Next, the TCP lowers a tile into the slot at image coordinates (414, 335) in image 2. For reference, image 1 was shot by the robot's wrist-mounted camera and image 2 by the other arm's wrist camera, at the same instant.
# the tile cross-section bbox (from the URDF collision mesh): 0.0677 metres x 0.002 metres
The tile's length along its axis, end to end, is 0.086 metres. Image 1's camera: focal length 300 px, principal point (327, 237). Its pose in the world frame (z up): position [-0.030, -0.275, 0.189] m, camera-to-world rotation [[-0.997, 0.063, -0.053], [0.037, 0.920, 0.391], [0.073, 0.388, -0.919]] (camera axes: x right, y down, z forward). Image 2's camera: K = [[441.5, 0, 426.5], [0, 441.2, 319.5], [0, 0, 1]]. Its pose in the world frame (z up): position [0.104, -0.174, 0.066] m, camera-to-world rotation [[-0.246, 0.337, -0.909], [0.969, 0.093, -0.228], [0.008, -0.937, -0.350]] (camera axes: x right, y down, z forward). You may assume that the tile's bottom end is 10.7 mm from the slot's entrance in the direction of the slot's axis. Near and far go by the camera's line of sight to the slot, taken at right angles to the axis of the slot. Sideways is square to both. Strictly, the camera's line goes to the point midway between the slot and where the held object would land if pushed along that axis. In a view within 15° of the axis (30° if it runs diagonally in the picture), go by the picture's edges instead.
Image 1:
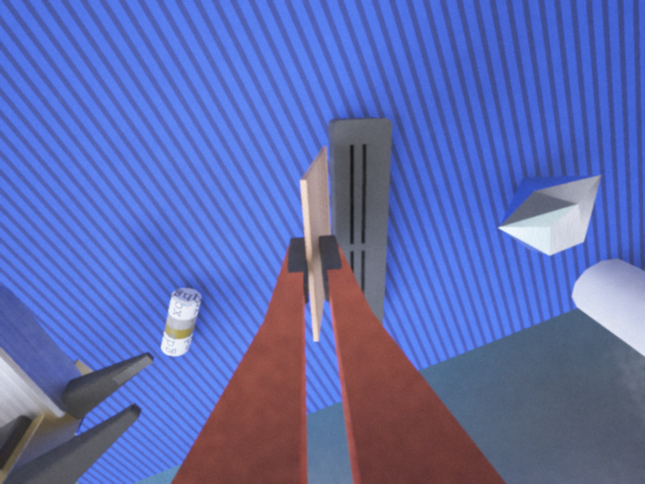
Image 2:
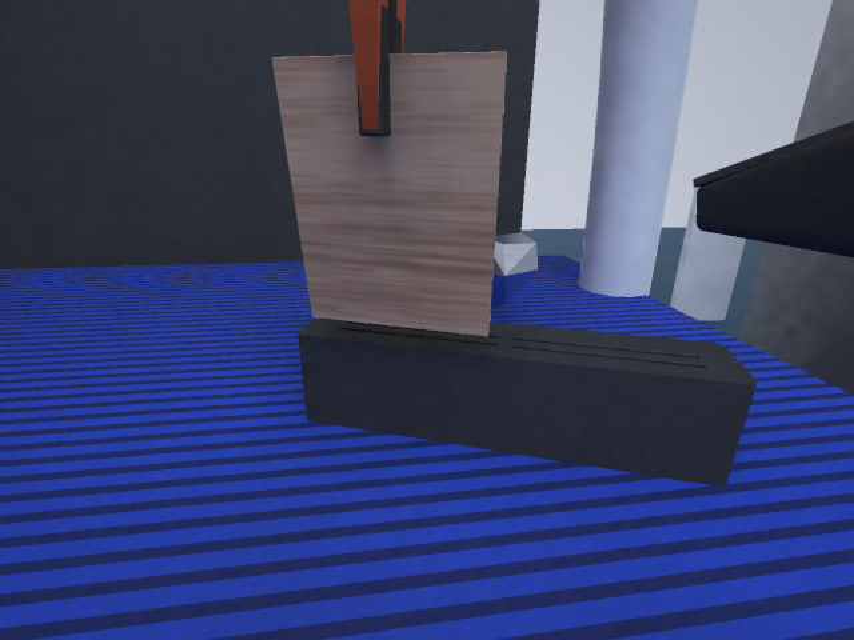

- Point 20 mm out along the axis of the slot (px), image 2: (414, 289)
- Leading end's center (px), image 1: (327, 201)
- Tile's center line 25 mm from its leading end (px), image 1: (324, 214)
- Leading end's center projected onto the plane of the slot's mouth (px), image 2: (397, 351)
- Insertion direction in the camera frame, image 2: [-0.01, 0.94, 0.35]
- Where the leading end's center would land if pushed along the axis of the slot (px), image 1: (326, 196)
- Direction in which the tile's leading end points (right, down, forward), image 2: [0.01, 0.87, 0.48]
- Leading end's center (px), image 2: (397, 325)
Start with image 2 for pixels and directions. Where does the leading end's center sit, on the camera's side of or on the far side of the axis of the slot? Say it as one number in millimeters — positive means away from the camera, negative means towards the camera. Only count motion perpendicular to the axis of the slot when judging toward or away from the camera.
-15.9
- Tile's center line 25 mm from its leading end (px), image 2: (394, 262)
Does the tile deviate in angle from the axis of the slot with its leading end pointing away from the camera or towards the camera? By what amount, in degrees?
8° away
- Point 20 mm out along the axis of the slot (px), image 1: (357, 206)
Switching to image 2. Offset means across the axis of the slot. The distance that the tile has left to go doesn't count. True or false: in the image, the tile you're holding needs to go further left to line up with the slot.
False
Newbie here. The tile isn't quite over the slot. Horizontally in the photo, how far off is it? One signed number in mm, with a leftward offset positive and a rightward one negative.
+6.7 mm
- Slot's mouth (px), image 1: (352, 197)
